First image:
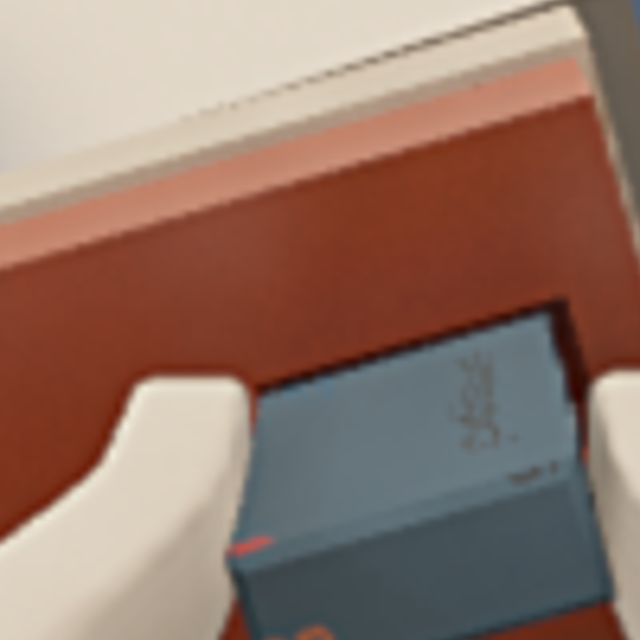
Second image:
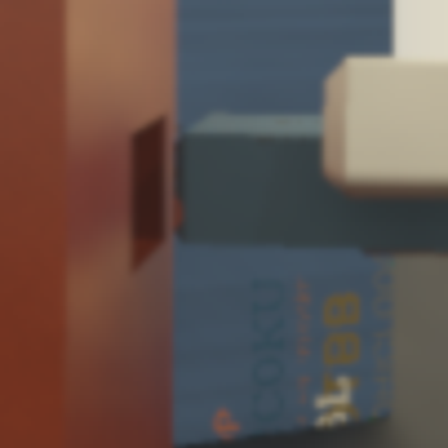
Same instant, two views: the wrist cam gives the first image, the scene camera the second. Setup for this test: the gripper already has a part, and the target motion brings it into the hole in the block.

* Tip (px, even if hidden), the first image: x=420, y=411
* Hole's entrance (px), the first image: x=433, y=413
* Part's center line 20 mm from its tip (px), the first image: x=421, y=496
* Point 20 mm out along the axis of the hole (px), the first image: x=435, y=495
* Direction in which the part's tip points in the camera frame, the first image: [-0.03, -0.20, 0.98]
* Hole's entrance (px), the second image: x=149, y=190
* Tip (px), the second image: x=187, y=175
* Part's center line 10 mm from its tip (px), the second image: x=296, y=178
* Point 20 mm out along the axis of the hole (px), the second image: x=366, y=194
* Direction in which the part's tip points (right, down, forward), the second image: [-0.99, -0.01, 0.16]
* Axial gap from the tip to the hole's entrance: 3.6 mm
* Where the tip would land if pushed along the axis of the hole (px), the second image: x=149, y=174
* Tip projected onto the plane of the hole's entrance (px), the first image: x=420, y=398
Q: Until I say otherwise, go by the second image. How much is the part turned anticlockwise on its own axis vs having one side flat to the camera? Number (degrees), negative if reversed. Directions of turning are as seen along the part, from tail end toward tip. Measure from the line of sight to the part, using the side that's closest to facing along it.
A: 6
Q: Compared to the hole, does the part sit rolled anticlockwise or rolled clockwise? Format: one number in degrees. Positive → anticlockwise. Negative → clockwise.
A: 0
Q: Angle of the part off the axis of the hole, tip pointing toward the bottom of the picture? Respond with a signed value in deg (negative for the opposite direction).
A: 0
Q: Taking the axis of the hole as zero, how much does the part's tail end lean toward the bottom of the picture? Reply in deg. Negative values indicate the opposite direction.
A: 0
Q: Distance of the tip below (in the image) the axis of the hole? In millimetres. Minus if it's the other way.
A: -1.4
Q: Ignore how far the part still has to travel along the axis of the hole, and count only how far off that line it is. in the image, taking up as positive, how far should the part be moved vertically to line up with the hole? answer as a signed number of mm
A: -1.4 mm
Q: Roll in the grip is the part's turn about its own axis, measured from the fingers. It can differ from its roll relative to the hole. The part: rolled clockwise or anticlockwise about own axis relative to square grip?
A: Anticlockwise
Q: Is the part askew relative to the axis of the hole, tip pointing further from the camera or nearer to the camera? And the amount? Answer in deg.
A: 0°
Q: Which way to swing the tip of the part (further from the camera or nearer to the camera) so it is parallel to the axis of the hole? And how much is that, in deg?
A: 0°
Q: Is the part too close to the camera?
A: Yes.
